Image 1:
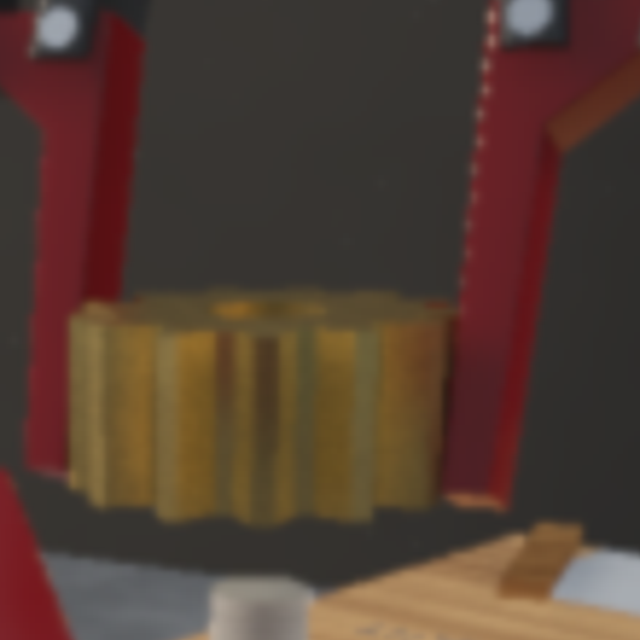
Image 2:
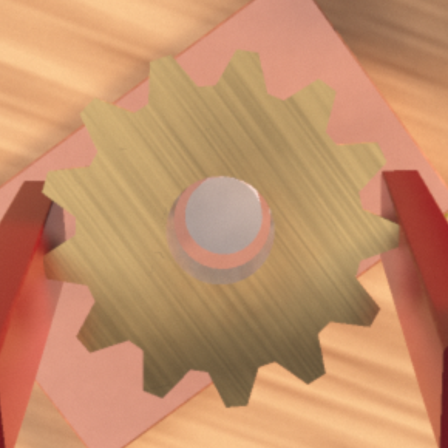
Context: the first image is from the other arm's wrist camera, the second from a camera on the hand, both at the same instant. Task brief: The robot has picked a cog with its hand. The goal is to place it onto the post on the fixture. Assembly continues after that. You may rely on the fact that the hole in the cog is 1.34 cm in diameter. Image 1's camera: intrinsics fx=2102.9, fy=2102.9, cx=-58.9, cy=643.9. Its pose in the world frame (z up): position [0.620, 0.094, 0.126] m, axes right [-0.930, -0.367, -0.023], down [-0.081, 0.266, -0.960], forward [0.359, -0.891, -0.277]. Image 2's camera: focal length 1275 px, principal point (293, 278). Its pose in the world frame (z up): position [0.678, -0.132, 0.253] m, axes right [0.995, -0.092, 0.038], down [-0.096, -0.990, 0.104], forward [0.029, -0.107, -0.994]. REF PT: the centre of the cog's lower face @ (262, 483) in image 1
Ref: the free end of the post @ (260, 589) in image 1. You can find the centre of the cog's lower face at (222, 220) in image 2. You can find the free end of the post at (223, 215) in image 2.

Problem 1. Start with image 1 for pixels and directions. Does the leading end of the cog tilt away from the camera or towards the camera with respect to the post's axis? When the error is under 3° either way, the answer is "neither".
neither
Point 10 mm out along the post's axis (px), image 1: (262, 506)
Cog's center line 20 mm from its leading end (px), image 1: (265, 309)
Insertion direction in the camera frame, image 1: [0.02, 0.96, 0.28]
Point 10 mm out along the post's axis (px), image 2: (222, 219)
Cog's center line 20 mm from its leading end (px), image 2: (220, 230)
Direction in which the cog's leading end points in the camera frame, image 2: [-0.04, -0.11, 0.99]
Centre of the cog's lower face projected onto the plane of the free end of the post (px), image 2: (223, 215)
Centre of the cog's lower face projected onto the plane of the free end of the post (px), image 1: (260, 589)
